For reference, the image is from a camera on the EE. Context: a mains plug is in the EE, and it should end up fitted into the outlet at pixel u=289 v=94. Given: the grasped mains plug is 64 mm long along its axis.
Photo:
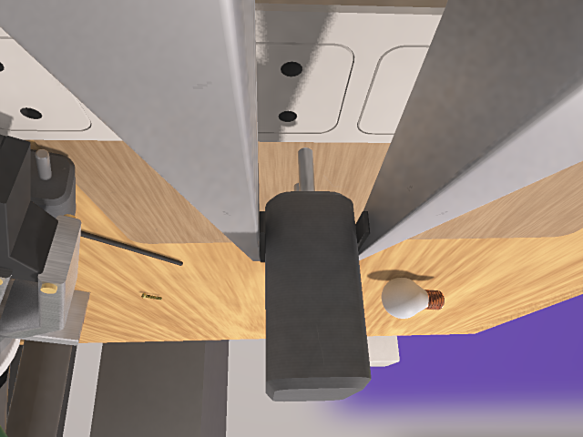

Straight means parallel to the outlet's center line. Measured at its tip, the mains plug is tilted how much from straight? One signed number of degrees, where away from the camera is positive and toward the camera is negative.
+4.1°

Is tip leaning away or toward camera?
away

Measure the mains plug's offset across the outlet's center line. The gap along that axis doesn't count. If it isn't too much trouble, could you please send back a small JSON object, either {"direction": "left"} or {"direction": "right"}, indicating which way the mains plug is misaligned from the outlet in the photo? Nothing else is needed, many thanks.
{"direction": "right"}

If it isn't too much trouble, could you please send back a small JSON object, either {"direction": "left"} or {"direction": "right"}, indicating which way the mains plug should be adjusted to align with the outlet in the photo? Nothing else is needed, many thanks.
{"direction": "left"}

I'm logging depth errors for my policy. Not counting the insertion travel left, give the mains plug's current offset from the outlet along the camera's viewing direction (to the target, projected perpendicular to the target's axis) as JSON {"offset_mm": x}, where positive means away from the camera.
{"offset_mm": 26.3}

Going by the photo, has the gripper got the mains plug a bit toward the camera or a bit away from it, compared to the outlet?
A bit away from the camera, 26.3 mm.
